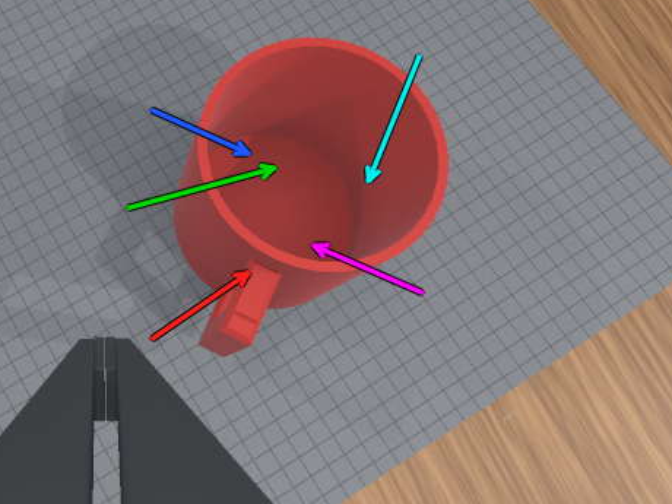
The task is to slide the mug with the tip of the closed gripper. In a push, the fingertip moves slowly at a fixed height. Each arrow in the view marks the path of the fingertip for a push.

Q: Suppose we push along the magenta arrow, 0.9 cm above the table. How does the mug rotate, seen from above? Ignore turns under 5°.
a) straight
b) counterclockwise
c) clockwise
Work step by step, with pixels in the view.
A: The push goes from [421, 292] to [314, 245].
In the view, it goes mostly left.
The center of mass is at [279, 204]. Projected to the push's height, it's at [264, 222].
The push's line passes through the center of mass.
Pushing left, through the center of mass, slides it with almost no turn.
Answer: a
